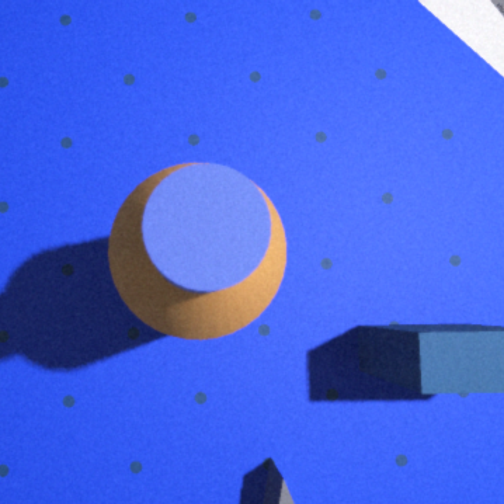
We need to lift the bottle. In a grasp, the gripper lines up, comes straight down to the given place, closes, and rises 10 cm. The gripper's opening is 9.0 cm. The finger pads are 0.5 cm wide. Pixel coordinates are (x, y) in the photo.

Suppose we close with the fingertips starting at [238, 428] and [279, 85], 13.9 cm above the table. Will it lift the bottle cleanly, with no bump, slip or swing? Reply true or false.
false
